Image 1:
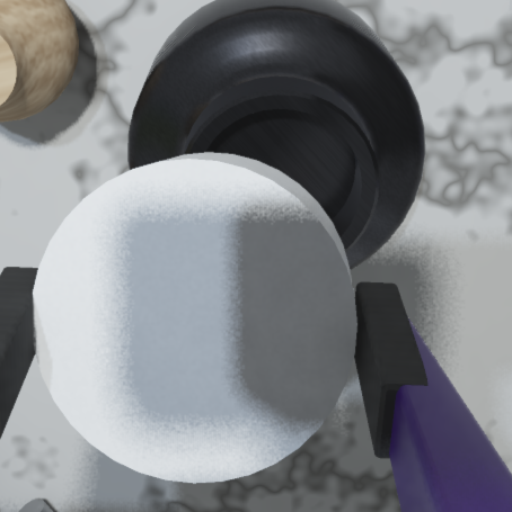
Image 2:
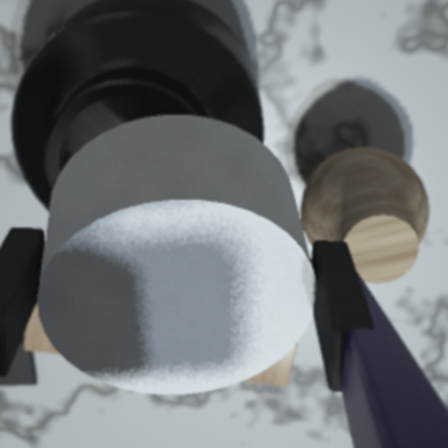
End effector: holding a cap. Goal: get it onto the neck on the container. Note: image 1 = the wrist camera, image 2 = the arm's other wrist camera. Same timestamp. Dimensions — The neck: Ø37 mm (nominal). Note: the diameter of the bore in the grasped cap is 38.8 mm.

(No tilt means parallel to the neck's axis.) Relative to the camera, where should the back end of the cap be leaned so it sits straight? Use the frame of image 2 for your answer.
Toward the camera
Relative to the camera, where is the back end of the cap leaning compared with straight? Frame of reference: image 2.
Away from the camera
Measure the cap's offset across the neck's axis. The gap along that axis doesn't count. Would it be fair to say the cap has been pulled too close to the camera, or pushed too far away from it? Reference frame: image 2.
pulled
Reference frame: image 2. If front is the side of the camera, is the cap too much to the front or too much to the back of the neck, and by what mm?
Too much to the front, 6 mm.
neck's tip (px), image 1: [279, 188]
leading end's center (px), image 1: [210, 291]
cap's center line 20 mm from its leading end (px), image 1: [192, 320]
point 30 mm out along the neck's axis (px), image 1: [285, 257]
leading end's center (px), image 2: [173, 215]
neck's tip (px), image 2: [129, 163]
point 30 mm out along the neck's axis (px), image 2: [112, 222]
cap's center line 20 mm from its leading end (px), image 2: [178, 301]
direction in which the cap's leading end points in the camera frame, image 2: [-0.07, -0.59, 0.80]
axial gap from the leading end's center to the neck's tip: 35 mm
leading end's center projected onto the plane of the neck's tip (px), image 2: [181, 147]
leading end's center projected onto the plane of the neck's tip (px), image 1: [217, 206]
